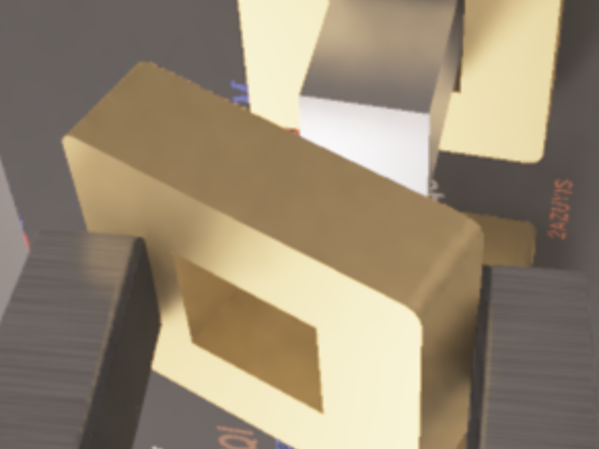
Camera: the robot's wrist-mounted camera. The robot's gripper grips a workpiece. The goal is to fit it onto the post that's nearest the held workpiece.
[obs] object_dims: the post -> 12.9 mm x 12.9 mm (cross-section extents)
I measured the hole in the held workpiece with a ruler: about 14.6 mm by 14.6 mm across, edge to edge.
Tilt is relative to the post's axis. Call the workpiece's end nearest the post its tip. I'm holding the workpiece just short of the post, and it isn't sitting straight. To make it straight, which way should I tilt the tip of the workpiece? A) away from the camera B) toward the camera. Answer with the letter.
A
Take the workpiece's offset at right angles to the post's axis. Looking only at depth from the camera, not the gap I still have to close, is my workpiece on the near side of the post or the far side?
It's on the near side.
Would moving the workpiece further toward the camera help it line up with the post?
No
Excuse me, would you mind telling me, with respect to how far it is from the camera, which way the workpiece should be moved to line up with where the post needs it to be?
Farther from the camera
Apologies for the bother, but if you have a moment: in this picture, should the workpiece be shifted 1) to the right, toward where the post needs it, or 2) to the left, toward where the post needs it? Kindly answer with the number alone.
1
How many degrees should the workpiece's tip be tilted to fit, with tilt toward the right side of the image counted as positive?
-20°
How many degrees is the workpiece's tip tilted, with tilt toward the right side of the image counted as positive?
20°
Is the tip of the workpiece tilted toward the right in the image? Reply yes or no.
yes
